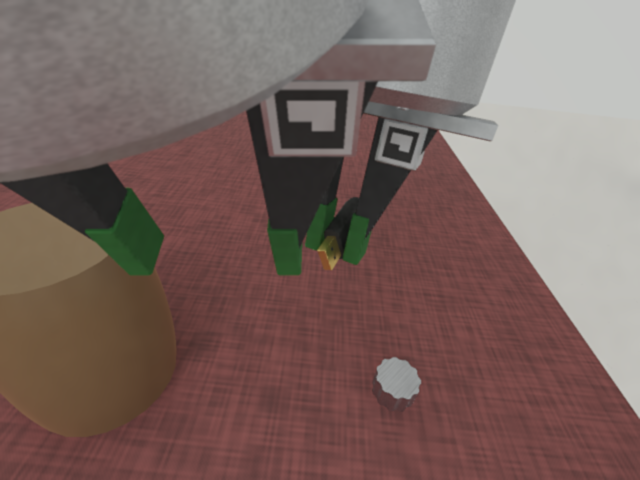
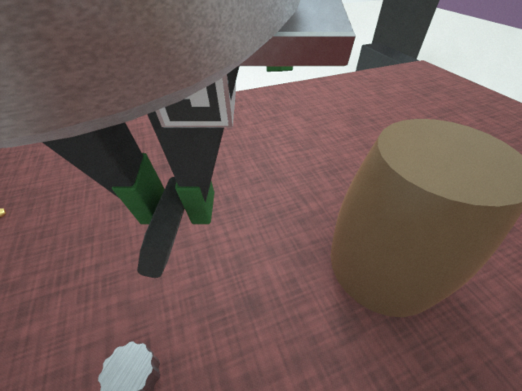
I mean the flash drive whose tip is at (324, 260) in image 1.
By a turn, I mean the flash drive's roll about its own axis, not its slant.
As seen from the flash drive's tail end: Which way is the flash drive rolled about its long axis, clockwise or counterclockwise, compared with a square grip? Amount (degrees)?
21° clockwise
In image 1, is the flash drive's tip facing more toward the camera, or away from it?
toward
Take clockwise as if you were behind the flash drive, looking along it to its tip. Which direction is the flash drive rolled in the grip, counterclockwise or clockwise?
clockwise
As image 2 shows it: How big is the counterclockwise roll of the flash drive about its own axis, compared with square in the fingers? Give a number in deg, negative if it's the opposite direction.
-21
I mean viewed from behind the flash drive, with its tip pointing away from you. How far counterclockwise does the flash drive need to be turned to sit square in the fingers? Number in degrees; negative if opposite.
21
